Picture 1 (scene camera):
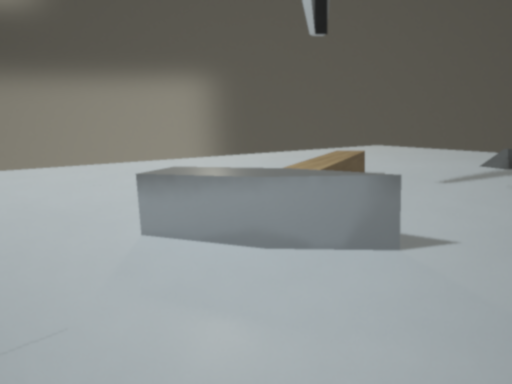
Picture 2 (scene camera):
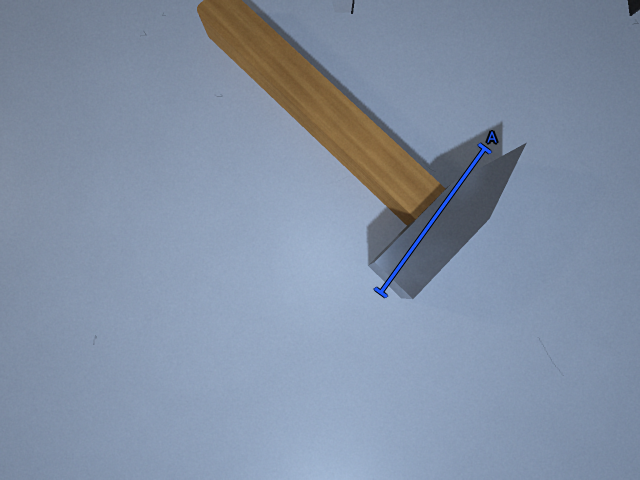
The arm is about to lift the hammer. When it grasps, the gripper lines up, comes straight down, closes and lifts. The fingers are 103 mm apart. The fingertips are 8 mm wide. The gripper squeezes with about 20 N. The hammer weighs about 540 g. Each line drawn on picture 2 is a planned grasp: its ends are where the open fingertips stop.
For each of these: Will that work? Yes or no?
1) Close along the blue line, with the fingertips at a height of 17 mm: Yes
